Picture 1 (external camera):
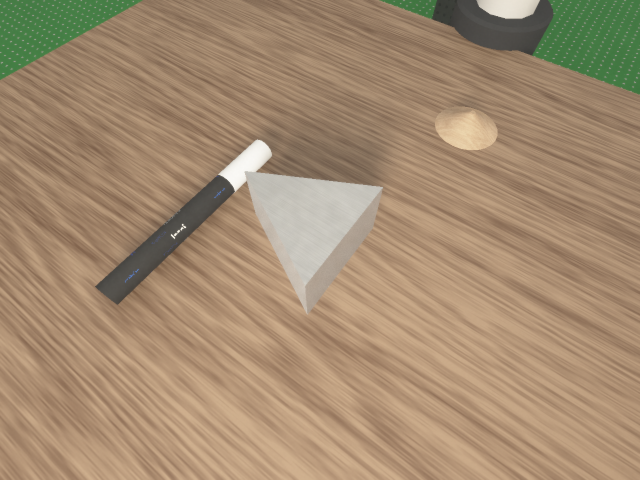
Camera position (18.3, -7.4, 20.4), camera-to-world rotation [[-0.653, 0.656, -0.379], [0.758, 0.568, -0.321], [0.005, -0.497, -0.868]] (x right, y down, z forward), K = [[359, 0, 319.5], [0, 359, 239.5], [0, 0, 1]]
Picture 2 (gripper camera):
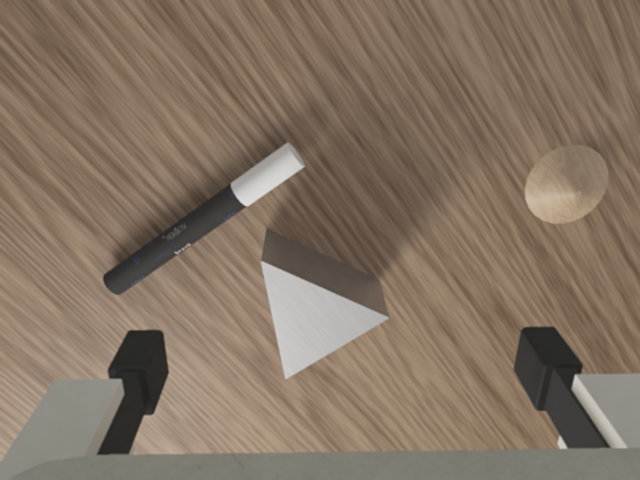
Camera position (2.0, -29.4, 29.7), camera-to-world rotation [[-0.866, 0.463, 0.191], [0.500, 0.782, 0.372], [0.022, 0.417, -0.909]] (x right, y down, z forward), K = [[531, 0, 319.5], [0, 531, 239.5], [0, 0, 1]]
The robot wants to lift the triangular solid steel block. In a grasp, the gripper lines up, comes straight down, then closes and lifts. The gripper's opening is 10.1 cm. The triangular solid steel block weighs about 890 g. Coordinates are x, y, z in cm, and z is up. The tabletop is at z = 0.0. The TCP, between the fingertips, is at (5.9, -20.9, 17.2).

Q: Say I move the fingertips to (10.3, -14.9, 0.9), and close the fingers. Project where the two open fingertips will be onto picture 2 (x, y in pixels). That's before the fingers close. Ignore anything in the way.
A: (230, 291) and (392, 290)

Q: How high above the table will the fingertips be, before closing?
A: 0.9 cm

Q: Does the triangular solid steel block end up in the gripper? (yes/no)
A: yes
